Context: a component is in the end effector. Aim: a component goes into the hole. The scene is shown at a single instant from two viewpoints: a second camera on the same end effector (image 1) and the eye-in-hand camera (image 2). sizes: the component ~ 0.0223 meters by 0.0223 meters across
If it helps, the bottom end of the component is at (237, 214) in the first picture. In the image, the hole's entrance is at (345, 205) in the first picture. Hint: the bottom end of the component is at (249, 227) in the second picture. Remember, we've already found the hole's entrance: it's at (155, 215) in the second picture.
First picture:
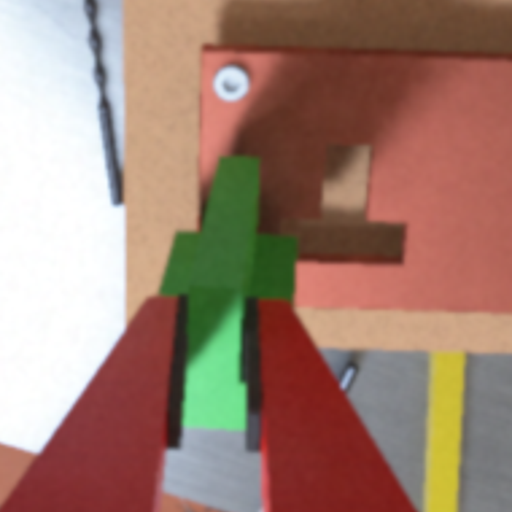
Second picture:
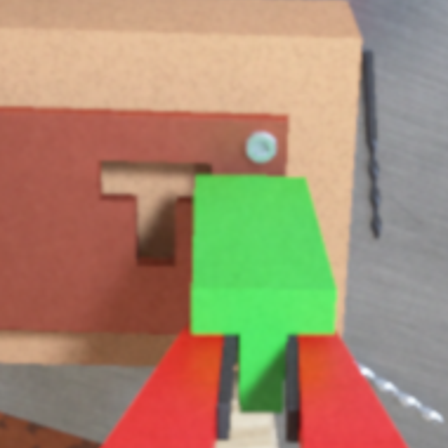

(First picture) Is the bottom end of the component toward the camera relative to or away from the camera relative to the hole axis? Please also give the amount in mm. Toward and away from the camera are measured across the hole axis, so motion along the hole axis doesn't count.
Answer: toward, 3.1 mm

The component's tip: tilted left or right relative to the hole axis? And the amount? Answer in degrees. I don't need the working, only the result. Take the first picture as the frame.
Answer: right, 4°
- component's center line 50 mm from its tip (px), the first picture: (215, 346)
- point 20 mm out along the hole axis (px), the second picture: (144, 252)
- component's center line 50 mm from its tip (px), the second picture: (261, 341)
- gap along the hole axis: 5.8 mm
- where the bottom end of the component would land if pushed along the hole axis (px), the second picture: (250, 217)
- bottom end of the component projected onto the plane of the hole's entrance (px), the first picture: (237, 203)
